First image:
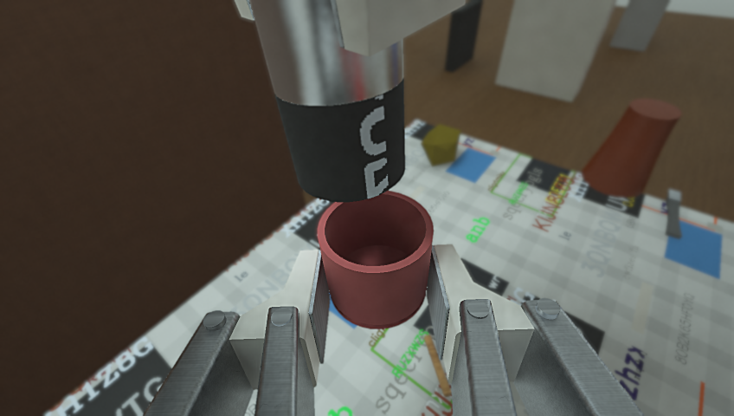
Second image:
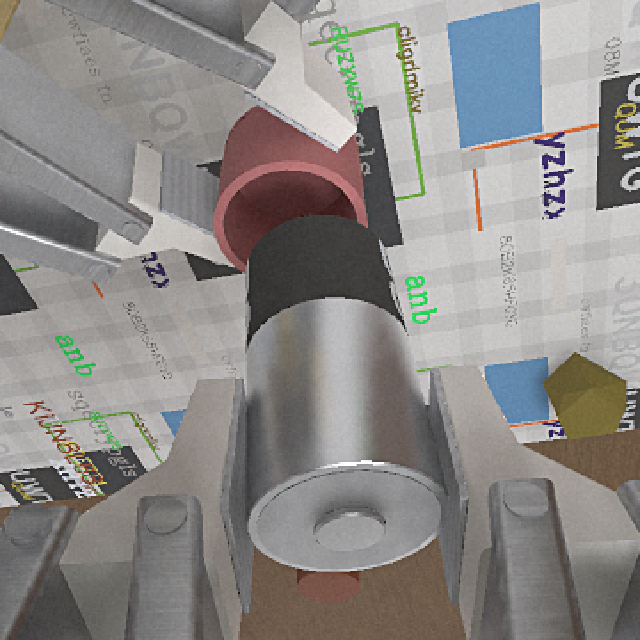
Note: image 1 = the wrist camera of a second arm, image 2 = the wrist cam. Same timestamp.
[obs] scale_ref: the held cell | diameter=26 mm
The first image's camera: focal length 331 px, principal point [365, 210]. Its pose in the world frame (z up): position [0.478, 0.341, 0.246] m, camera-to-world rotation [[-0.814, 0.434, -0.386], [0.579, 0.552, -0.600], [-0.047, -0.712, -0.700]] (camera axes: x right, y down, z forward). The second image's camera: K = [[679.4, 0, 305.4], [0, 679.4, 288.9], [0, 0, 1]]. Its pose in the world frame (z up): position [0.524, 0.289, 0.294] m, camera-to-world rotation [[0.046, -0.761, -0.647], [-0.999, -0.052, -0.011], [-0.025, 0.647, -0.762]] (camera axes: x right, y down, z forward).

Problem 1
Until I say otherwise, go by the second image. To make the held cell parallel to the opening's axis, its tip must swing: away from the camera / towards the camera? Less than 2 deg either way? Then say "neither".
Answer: neither

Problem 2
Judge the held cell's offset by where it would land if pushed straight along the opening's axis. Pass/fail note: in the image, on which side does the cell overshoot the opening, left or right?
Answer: Right

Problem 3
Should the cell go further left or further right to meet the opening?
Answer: left

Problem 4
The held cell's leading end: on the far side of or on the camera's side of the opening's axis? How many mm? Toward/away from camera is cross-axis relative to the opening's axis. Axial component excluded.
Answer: Camera's side, 2.5 mm
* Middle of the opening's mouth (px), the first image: [374, 225]
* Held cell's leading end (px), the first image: [351, 169]
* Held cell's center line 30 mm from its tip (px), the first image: [332, 31]
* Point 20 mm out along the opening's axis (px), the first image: [372, 164]
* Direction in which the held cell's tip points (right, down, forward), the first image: [0.09, 0.77, 0.64]
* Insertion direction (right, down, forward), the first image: [0.05, 0.74, 0.67]
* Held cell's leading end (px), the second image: [317, 272]
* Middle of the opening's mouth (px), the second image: [290, 228]
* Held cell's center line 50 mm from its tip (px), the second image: [349, 524]
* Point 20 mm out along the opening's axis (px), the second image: [289, 294]
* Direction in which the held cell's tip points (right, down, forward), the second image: [-0.07, -0.66, 0.75]
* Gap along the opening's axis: 16.9 mm
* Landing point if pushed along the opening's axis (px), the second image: [315, 217]
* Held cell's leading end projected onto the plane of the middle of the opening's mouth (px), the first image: [356, 220]

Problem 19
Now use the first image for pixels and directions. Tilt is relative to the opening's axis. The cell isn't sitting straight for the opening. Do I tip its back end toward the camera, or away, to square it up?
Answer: Toward

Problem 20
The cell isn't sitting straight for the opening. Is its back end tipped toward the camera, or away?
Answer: Away
